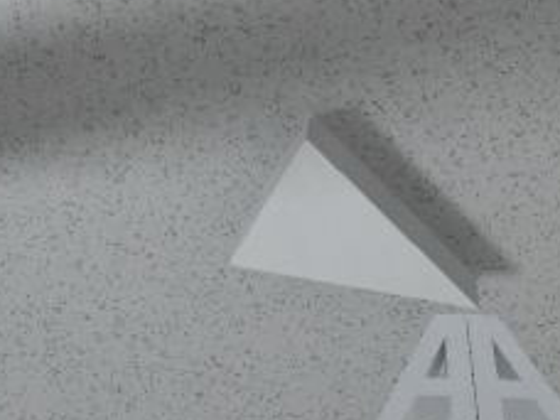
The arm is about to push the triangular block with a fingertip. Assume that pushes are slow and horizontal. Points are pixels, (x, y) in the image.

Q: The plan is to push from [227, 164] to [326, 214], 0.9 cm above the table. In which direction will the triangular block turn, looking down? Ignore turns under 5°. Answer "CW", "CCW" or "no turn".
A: no turn
